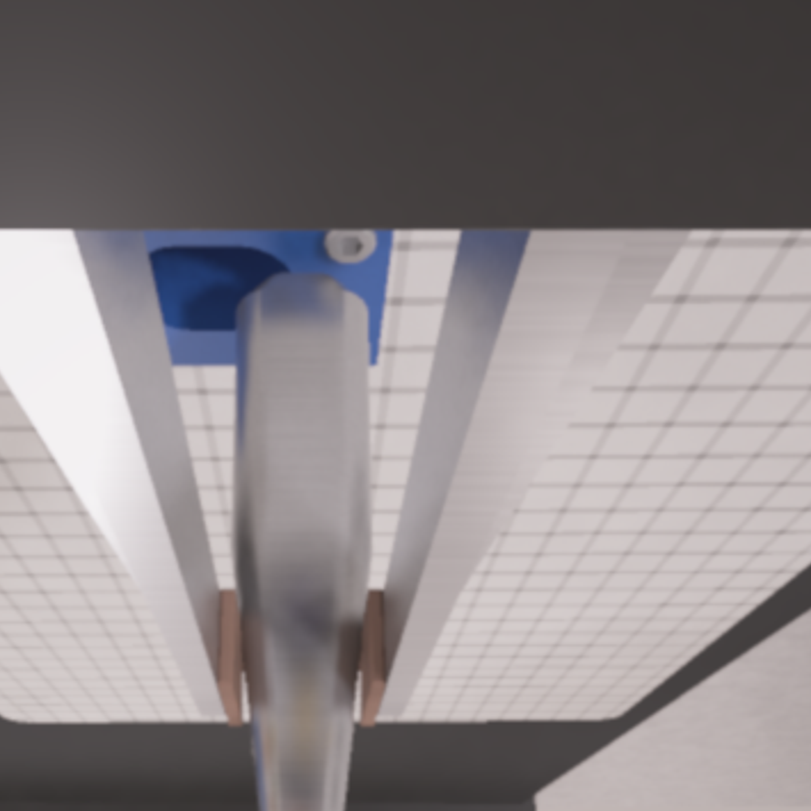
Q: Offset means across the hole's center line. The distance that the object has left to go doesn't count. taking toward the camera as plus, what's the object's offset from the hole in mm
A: +4 mm

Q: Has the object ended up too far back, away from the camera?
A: No

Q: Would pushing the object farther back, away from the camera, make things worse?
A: No

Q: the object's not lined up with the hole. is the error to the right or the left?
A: to the right

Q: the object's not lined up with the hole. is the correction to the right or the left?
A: to the left

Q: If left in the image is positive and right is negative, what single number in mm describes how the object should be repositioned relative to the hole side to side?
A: +12 mm
